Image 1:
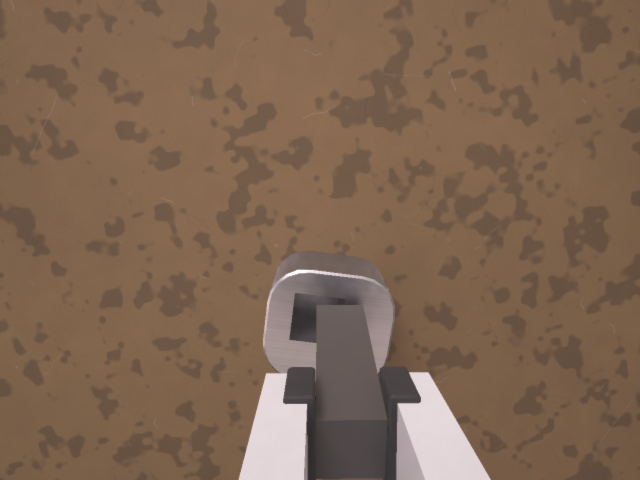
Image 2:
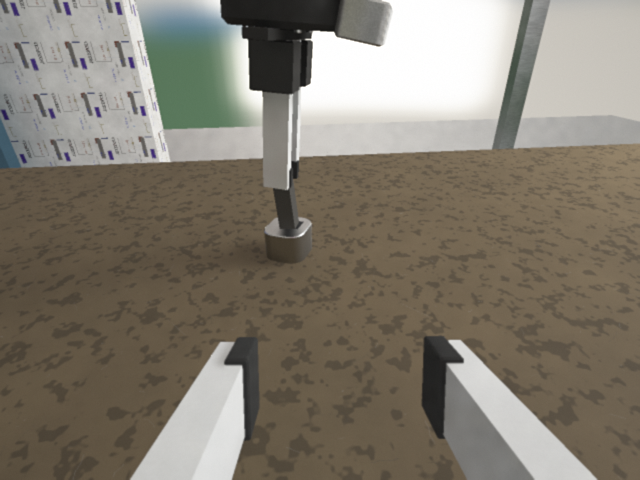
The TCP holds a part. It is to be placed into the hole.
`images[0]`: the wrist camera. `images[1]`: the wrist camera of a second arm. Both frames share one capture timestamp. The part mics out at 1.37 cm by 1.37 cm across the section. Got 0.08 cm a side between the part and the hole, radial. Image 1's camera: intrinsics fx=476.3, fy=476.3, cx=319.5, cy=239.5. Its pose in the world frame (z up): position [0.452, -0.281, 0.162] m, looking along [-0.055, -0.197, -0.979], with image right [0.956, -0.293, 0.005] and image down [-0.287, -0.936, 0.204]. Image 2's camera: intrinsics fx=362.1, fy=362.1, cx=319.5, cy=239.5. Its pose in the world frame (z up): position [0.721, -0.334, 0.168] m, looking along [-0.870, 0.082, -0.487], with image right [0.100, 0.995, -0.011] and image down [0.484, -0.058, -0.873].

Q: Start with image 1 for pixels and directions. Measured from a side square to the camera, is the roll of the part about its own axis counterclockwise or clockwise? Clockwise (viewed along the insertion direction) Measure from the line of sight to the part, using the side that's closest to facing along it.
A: clockwise
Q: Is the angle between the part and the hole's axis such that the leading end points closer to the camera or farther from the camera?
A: closer
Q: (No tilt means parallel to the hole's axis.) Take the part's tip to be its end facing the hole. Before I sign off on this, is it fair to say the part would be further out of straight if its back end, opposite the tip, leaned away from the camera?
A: Yes
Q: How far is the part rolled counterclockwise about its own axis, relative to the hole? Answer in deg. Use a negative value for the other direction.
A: 8
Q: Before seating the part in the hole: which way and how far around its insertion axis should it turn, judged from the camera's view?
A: clockwise 8°
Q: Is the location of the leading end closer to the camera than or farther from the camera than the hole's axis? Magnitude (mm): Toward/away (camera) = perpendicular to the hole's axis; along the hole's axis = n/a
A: farther, 2 mm
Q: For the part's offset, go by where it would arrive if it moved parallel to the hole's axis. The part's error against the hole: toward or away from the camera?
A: Away
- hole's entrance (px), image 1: x=316, y=319
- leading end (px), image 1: x=339, y=325
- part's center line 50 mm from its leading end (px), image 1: x=350, y=442
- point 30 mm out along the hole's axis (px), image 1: x=316, y=365
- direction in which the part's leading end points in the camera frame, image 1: [0.00, -0.29, 0.96]
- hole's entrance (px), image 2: x=292, y=224
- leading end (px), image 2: x=289, y=225
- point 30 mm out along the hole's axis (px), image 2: x=291, y=192
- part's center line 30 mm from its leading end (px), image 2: x=284, y=192
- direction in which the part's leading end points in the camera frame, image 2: [0.10, 0.88, 0.47]
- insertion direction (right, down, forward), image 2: [0.01, 0.87, 0.49]
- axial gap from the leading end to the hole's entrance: 2 mm
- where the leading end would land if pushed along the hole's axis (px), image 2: x=289, y=227
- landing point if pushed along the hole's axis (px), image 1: x=339, y=323
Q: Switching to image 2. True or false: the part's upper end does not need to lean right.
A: false
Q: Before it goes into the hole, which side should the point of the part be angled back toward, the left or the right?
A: It should be angled back toward the left.
